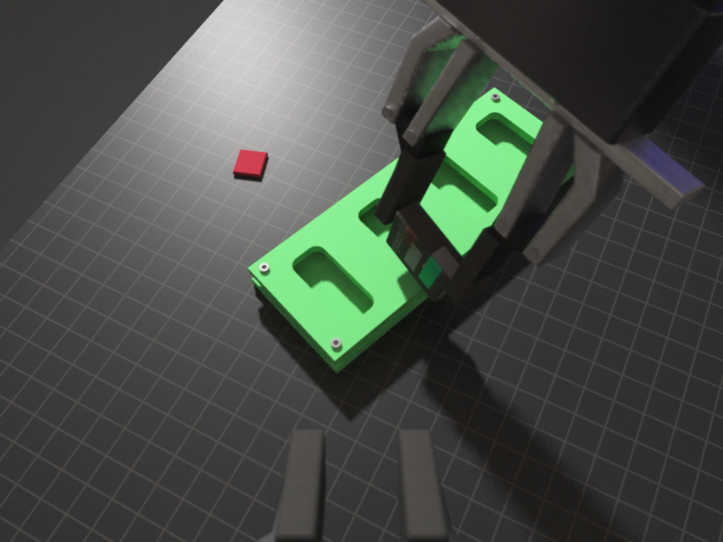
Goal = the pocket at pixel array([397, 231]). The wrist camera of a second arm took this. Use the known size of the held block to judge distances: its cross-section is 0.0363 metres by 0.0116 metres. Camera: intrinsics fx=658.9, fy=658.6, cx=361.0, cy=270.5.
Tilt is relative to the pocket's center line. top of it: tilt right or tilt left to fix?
left
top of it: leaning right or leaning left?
right
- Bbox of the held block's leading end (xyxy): [386, 229, 451, 302]
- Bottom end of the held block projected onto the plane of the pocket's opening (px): (417, 272)
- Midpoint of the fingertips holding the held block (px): (427, 251)
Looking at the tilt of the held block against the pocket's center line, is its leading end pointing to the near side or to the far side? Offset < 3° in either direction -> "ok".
Far side
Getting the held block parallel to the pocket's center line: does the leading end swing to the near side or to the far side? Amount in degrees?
8° to the near side
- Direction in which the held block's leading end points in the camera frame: [-0.11, 0.35, 0.93]
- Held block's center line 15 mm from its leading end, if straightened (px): (420, 247)
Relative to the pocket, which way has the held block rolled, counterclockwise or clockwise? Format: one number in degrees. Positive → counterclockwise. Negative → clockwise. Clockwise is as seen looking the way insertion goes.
-5
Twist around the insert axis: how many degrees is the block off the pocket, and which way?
5°, clockwise
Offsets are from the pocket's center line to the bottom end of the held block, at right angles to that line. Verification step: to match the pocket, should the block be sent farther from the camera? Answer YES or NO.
YES
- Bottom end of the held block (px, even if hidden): (418, 265)
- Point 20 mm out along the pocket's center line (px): (398, 207)
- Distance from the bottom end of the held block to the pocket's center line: 2.37 cm
